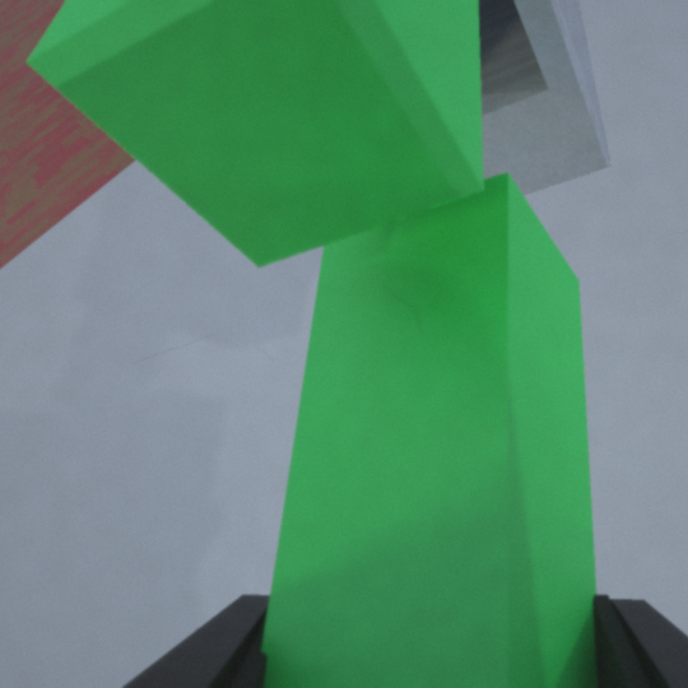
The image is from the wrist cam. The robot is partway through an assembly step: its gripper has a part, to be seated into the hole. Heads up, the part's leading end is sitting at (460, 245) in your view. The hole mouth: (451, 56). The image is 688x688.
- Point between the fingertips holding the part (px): (444, 626)
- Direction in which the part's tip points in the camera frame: [0.03, -0.90, 0.43]
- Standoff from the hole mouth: 28 mm
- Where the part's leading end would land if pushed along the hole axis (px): (460, 70)
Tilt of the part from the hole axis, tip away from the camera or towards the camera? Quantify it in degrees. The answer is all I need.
Towards, 8.0 degrees
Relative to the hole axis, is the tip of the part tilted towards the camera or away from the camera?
Towards
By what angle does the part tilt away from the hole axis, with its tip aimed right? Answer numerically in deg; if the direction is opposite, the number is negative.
1.9
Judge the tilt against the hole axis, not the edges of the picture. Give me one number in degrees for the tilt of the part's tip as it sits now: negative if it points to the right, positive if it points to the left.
-1.9°
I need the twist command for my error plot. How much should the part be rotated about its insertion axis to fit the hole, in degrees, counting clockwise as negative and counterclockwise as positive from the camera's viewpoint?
-2.4°
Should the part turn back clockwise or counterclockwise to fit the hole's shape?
clockwise
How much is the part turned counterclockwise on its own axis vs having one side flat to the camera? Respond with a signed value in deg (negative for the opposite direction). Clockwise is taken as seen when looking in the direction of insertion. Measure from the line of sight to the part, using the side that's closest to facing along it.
28.9
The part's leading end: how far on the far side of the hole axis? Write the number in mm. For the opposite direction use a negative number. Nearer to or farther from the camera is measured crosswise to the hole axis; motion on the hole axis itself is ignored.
2
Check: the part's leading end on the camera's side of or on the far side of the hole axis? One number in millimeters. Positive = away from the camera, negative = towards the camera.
2
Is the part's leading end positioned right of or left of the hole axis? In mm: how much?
Right, 1 mm
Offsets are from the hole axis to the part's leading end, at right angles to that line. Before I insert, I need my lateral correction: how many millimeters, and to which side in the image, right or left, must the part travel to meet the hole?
1 mm, left
